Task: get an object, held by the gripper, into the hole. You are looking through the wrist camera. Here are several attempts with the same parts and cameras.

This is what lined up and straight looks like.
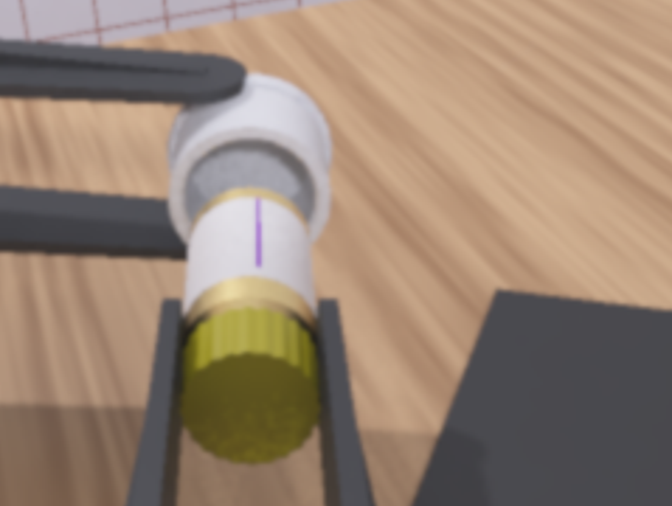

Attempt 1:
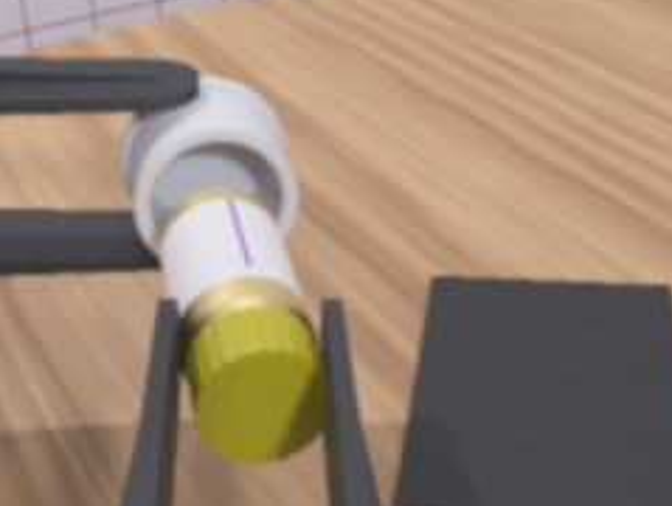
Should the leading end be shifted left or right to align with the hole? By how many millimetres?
1.7 mm right
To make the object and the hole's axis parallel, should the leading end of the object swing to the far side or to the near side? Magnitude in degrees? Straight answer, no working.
0.1° to the far side
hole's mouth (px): (217, 204)
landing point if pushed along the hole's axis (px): (209, 209)
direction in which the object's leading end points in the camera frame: [-0.13, -0.43, 0.89]

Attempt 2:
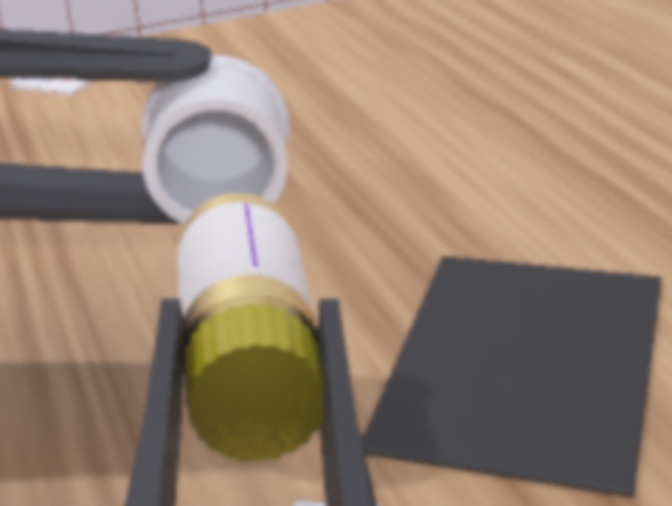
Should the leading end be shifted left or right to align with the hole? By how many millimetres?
4.0 mm left
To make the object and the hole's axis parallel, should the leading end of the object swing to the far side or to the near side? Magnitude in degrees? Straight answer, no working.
1.6° to the near side
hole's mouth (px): (215, 166)
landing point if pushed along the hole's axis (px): (233, 144)
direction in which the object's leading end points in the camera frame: [-0.04, -0.40, 0.92]

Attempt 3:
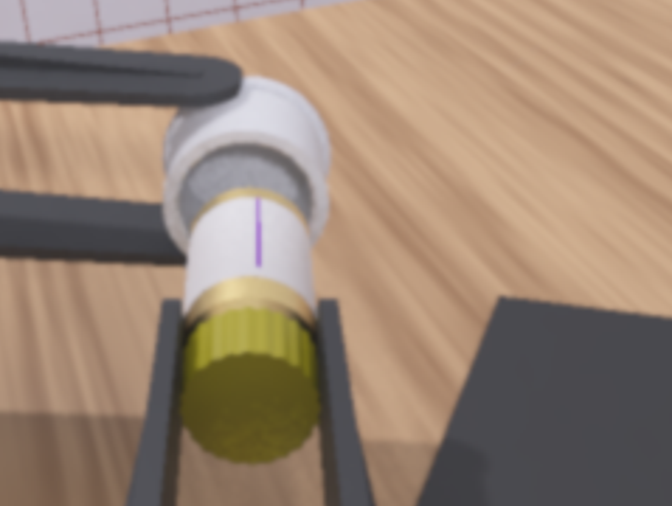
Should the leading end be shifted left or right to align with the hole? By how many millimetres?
0.8 mm left
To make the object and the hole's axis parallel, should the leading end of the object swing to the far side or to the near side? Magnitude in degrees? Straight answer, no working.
0.1° to the far side
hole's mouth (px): (245, 205)
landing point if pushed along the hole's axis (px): (249, 213)
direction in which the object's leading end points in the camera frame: [0.02, -0.44, 0.90]

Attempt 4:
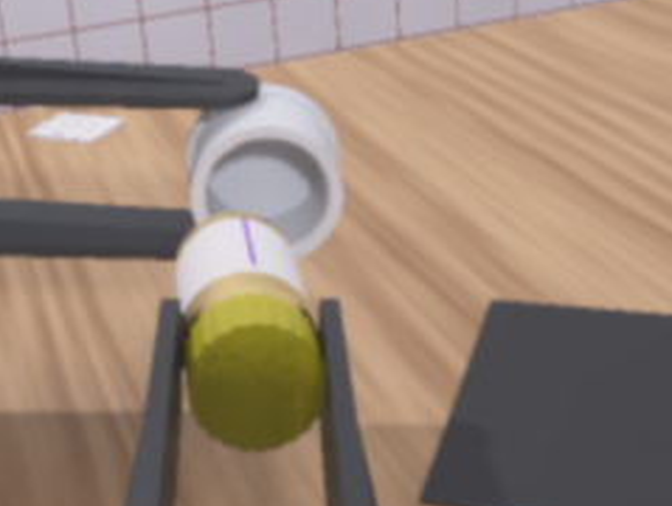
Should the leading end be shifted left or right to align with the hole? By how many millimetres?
7.6 mm right
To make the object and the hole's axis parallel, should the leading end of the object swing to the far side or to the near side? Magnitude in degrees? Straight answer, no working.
5.9° to the near side
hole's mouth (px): (266, 197)
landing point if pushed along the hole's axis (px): (231, 201)
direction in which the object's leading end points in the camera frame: [-0.05, -0.27, 0.96]

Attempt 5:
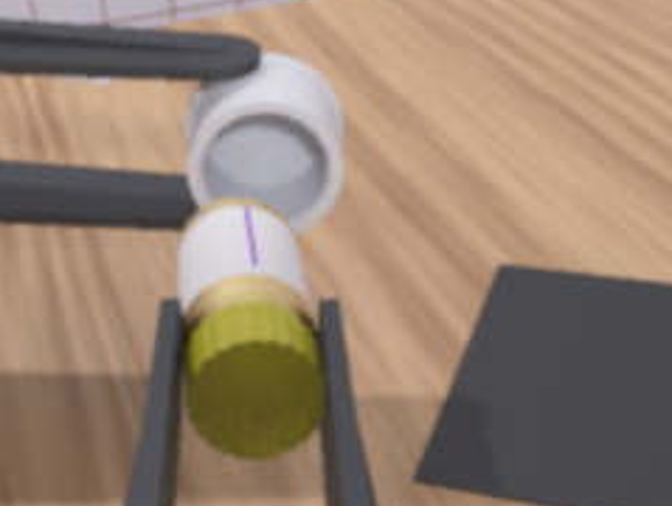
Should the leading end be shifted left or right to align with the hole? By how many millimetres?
5.8 mm right
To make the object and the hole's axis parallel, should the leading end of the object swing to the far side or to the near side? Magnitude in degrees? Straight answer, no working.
4.3° to the near side
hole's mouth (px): (265, 172)
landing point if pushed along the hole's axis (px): (237, 181)
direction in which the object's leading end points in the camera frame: [-0.04, -0.37, 0.93]

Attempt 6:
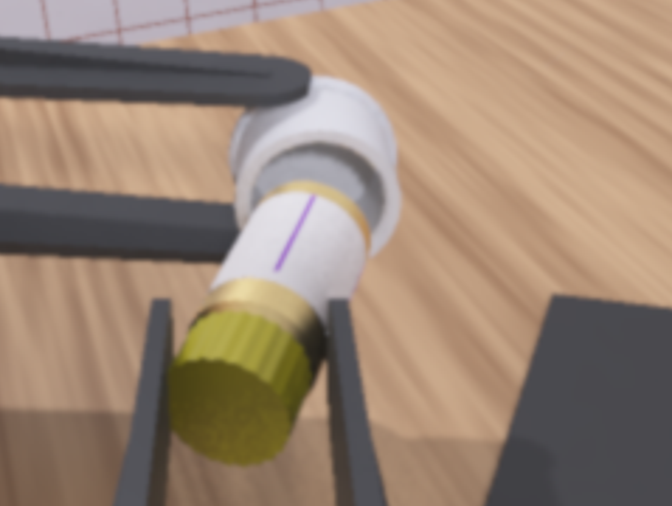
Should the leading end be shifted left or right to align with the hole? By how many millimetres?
1.0 mm right
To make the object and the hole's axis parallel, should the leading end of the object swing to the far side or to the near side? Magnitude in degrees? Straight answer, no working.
2.5° to the far side
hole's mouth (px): (317, 204)
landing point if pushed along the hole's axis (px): (311, 197)
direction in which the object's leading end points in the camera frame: [0.33, -0.49, 0.81]

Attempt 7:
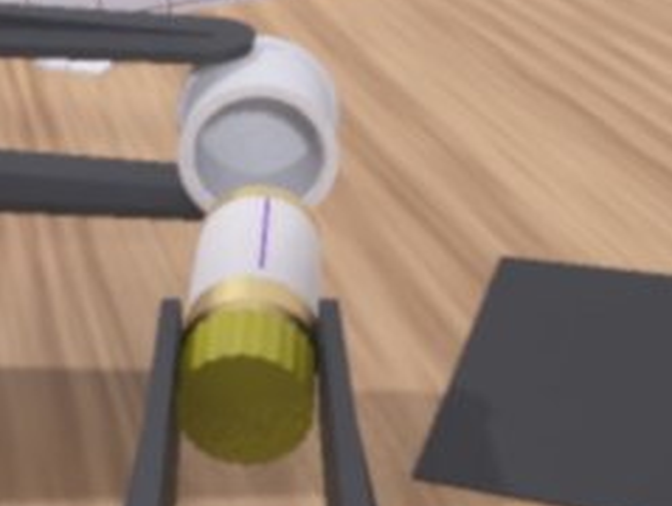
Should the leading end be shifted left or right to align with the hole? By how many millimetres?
0.3 mm left
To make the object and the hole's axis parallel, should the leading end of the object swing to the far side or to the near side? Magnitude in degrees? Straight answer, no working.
0.8° to the far side
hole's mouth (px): (258, 158)
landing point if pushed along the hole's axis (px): (260, 183)
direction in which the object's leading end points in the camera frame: [0.08, -0.45, 0.89]
